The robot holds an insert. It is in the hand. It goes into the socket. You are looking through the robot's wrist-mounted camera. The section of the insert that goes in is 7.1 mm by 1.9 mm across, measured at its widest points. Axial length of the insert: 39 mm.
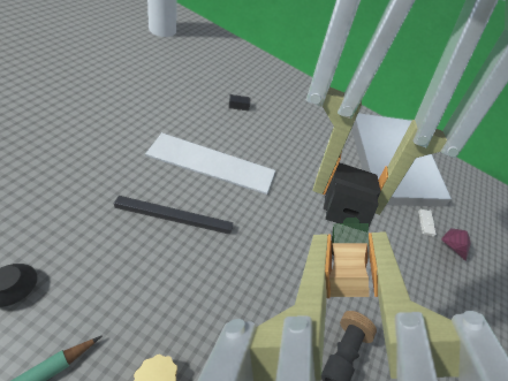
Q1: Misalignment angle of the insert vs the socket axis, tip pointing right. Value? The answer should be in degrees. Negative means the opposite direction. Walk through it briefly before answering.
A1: Tip at (351, 218)
30 mm back along its center line: (349, 268)
If it were straight, that would be at (351, 262)
The difference has a component of 2.3 px left
At about 2.87 px/mm, that's 2.3 / 2.87 = 0.8 mm
Its tail end leans asin(0.8 / 30) = 2° that way, so its tip points right
=> 2

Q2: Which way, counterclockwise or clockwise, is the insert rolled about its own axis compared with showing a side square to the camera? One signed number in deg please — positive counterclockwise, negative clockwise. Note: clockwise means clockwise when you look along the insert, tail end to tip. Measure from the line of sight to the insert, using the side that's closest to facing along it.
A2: 4

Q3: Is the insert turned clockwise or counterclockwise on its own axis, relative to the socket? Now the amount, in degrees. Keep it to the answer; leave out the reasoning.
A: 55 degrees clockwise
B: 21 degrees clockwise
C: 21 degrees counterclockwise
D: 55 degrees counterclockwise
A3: C

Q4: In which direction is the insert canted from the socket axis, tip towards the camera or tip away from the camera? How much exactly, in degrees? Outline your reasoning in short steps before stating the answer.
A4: If it were straight, the insert would be seen about 30° from end-on
It's seen about 34° from end-on
Its tail end leans 34 - 30 = 4° away from the camera, so its tip points towards the camera
=> Towards, 4 degrees

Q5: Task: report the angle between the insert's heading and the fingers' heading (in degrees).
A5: 8 degrees

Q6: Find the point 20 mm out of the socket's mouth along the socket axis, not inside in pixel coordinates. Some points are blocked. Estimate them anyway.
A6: (351, 237)

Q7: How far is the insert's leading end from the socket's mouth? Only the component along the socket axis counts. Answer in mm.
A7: 5.6 mm

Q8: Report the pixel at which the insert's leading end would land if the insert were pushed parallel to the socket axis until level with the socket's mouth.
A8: (351, 212)
